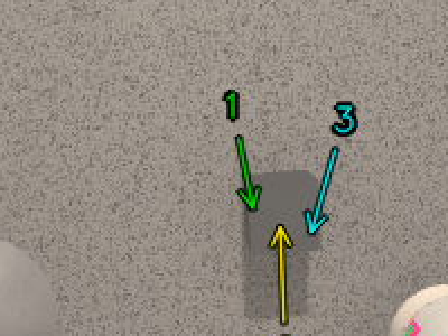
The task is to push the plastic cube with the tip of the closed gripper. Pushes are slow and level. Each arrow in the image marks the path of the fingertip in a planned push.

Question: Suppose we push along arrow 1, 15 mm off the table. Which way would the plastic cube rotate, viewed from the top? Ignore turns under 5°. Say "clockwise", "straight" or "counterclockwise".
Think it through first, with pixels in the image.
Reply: The push goes from (238, 137) to (252, 207).
In the image, it goes mostly down.
The center of mass is at (280, 210).
The push's line passes left of the center of mass.
Pushing down, left of the center of mass, turns it counterclockwise.
Answer: counterclockwise
